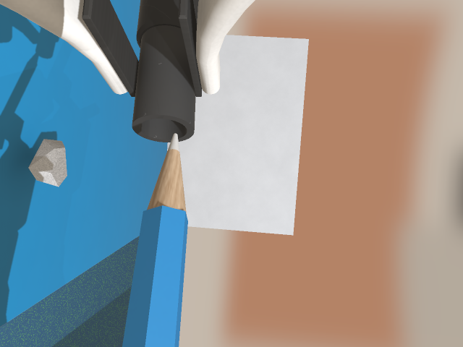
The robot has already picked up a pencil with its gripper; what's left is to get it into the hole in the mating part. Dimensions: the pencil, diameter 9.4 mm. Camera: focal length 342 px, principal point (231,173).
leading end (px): (175,134)
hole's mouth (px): (163,129)
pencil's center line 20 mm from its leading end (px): (166,213)
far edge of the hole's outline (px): (163,139)
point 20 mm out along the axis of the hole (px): (158,198)
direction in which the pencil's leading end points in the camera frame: [0.00, -0.84, 0.54]
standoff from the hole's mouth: 0.009 m
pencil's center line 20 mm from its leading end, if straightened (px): (170,220)
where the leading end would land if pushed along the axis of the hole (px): (177,100)
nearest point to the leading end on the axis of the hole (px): (161,159)

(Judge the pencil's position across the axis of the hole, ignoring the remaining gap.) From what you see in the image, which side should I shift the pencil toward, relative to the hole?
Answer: The left

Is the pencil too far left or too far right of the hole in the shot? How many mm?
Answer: Right, 3 mm

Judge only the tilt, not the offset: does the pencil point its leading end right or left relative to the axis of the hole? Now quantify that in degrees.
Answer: 3° right

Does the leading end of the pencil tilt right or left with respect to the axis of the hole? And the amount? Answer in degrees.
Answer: 3° right

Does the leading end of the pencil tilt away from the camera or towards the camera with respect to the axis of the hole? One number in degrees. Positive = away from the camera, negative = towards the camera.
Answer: 13

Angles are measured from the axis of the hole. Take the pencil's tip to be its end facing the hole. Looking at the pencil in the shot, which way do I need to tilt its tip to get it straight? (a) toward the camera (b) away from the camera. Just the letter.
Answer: a

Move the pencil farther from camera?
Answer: Yes
